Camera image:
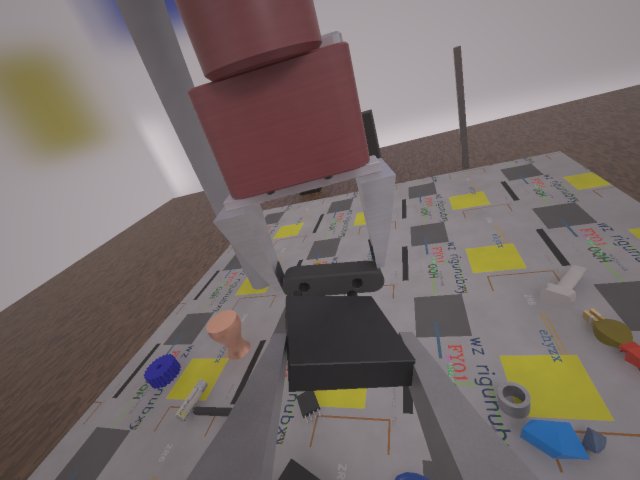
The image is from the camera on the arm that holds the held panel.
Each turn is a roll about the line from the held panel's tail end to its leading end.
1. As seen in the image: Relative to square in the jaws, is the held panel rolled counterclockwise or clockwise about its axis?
Clockwise
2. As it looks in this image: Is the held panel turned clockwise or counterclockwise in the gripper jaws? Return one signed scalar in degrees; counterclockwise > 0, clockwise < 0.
-4
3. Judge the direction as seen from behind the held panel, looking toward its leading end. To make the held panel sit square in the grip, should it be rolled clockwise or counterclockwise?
Counterclockwise
